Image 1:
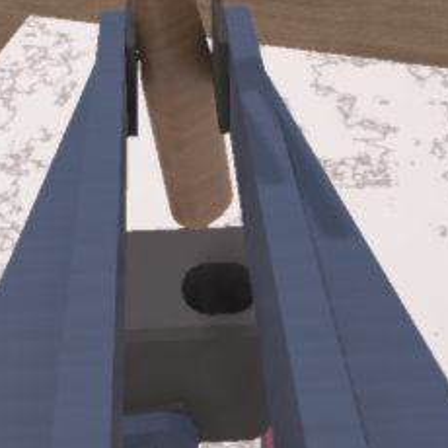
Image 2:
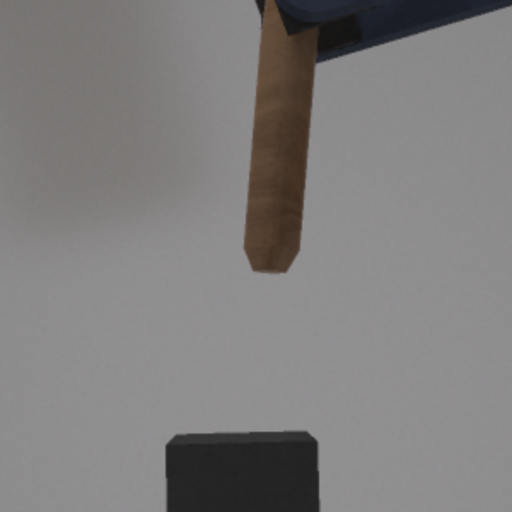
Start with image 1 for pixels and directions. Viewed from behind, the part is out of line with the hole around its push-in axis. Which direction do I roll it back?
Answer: Clockwise
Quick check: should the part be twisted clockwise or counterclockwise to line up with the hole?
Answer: clockwise
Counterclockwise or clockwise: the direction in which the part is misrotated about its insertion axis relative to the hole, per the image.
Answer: counterclockwise
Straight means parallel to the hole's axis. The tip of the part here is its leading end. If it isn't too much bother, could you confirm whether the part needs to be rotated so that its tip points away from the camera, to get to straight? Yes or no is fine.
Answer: No
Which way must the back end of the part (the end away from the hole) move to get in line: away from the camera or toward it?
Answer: Away from the camera
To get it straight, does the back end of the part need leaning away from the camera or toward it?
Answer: Away from the camera
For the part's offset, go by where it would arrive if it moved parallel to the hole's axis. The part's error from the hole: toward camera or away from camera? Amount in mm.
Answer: Toward camera, 4.1 mm.
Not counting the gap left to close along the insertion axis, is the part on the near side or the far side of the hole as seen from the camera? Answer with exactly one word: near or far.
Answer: near
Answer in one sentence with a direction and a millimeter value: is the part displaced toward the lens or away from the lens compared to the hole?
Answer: It is displaced 4.1 mm toward the lens.
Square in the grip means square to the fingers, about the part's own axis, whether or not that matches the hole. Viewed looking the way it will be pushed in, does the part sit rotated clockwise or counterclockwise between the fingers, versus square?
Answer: counterclockwise
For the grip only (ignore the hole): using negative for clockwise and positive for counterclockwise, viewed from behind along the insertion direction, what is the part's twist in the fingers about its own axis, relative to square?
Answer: 29°
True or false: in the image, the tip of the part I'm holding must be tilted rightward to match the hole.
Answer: False
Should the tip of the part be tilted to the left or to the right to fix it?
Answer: The tip should be tilted to the left.
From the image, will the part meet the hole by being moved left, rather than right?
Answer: No
